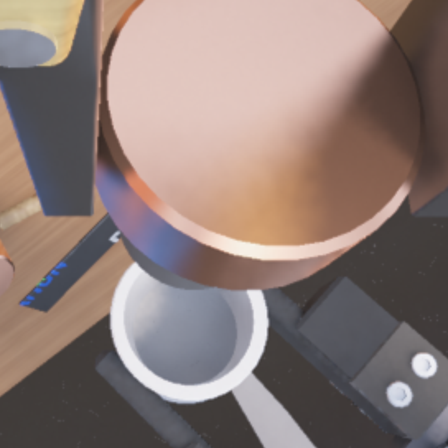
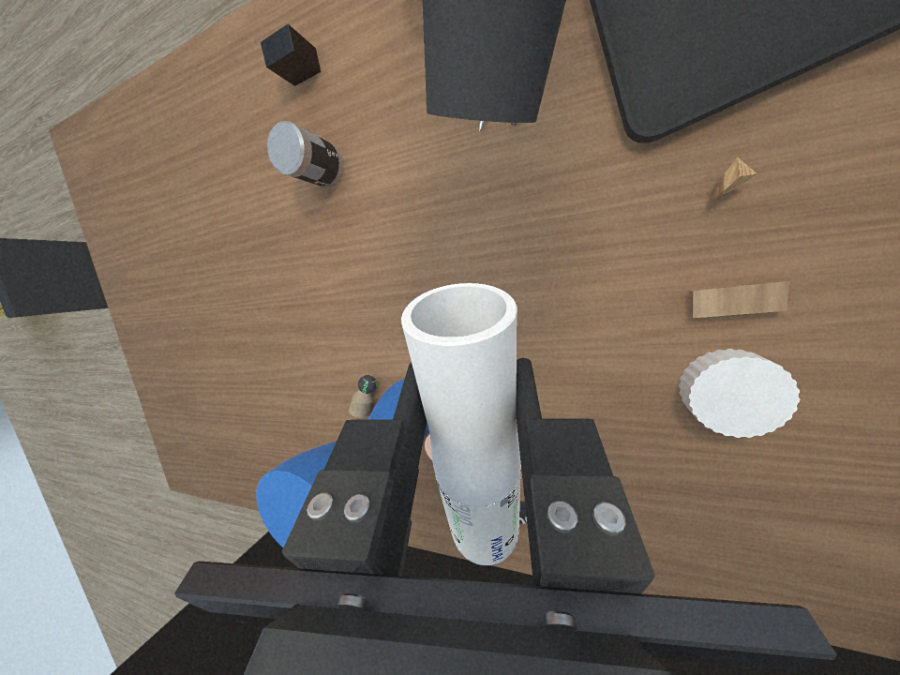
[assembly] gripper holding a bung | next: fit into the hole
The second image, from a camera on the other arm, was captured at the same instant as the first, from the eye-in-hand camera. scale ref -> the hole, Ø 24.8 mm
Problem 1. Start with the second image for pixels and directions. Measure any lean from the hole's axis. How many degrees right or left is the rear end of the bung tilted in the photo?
10° right.
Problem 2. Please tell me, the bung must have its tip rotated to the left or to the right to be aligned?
To the right.
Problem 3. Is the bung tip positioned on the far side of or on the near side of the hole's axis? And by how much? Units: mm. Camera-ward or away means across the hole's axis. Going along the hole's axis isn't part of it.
7.7 mm to the far side
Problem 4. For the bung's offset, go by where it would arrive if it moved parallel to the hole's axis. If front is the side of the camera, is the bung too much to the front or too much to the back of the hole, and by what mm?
Too much to the back, 7.7 mm.
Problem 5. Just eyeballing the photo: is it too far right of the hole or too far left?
It's too far right.
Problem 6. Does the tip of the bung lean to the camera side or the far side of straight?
It leans to the far side, by 3°.
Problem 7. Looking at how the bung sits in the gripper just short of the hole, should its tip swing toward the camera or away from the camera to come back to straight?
Its tip should swing 3° toward the camera.
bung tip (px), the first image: (189, 217)
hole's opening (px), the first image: (188, 317)
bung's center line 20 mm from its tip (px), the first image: (217, 171)
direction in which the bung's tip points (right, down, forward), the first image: [-0.06, 0.41, 0.91]
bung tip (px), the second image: (481, 116)
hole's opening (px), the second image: (458, 308)
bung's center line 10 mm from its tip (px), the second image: (488, 48)
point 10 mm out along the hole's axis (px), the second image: (453, 272)
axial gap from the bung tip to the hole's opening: 39.3 mm
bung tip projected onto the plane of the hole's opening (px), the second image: (489, 291)
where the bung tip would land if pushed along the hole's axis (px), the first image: (185, 256)
